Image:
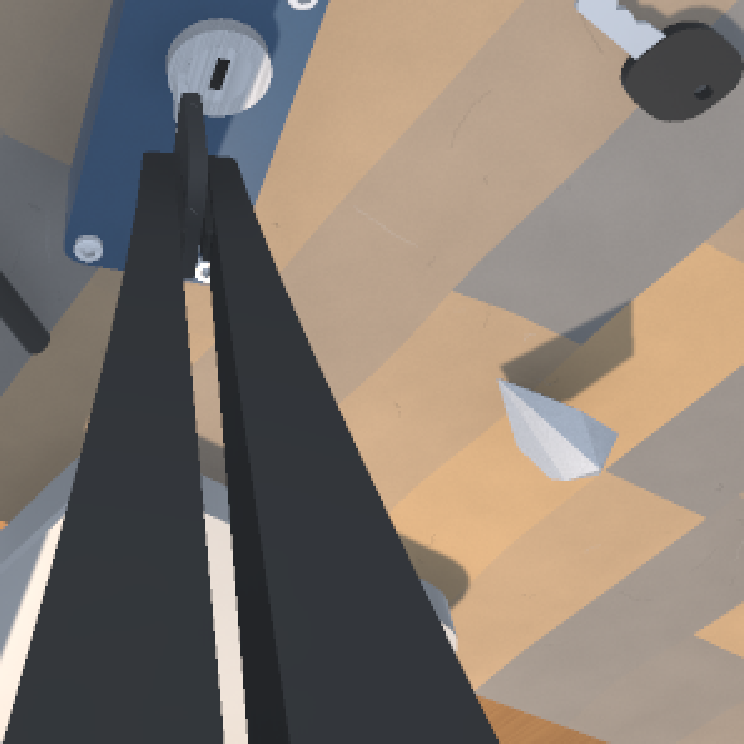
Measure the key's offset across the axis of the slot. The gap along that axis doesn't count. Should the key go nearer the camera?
No
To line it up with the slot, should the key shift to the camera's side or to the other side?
the other side
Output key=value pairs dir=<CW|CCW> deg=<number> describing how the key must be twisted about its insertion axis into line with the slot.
dir=CW deg=8
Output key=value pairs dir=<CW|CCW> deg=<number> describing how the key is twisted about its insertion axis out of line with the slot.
dir=CCW deg=8
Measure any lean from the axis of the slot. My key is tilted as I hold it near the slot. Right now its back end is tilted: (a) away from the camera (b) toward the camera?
b
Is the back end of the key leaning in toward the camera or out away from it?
toward
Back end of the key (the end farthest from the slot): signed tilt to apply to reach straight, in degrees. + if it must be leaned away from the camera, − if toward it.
2°
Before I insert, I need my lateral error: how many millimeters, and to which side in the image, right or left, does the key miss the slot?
7.8 mm, left
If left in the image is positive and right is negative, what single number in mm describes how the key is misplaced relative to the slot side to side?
+7.8 mm
